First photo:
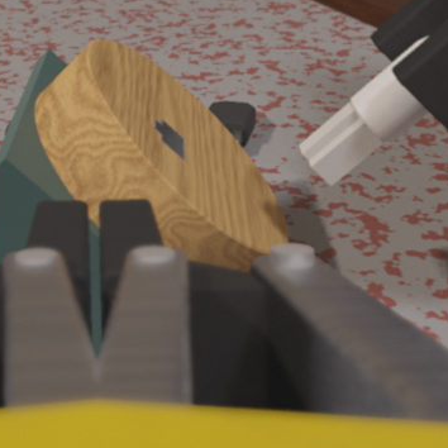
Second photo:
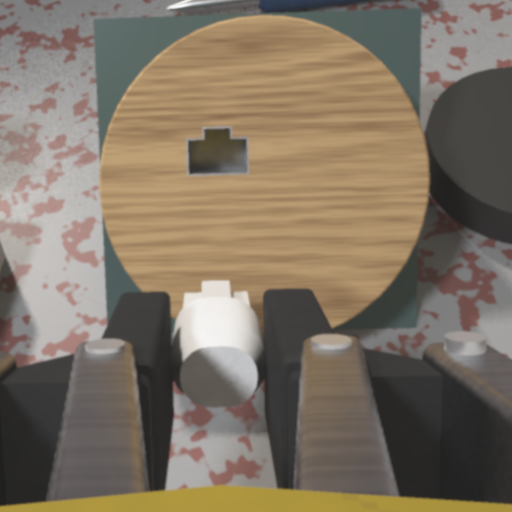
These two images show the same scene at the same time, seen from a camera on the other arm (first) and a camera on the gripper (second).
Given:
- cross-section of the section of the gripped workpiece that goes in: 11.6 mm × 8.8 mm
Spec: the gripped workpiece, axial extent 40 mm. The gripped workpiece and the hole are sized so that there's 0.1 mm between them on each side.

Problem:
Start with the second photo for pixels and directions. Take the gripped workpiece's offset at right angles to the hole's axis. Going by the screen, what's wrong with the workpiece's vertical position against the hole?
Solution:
It's low

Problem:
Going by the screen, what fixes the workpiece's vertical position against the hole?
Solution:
Bring it higher

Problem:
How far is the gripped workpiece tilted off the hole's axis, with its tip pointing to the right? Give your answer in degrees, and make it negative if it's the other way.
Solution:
0

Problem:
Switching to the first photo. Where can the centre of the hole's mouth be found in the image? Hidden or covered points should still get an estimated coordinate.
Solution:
(173, 139)

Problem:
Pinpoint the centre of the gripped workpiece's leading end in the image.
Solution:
(316, 165)

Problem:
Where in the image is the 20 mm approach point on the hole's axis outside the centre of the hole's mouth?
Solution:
(237, 80)

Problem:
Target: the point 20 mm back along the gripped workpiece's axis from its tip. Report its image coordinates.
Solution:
(387, 107)

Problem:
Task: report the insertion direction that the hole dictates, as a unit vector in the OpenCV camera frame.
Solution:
[-0.66, 0.65, 0.38]

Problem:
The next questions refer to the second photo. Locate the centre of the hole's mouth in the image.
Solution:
(217, 156)

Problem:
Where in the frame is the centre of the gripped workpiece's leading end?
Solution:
(216, 309)

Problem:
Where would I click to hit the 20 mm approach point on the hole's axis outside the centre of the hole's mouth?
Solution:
(218, 163)

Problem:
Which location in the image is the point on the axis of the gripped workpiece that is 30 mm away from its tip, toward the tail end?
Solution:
(218, 356)

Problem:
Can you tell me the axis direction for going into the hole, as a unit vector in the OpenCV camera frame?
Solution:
[0.03, -0.17, 0.99]

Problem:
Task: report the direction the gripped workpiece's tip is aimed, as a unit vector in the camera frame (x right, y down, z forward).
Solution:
[0.02, -0.17, 0.99]

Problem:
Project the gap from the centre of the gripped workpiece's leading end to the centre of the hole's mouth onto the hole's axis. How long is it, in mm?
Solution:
18.3 mm

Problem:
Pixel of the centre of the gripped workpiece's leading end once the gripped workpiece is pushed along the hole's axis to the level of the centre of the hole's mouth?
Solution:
(215, 288)

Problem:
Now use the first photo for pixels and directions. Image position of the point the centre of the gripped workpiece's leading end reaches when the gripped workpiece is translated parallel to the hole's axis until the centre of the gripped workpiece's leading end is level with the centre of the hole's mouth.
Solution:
(256, 215)
